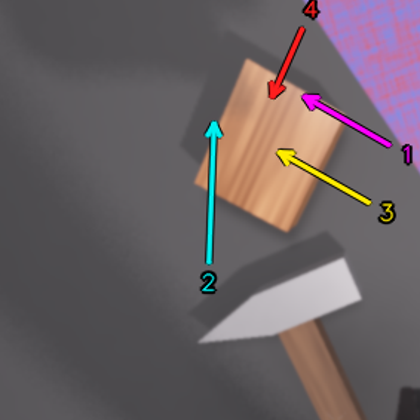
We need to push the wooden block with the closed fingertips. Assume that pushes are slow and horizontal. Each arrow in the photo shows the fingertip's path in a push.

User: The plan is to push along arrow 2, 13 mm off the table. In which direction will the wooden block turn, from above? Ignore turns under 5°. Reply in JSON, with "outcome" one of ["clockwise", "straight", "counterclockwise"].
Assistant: {"outcome": "clockwise"}
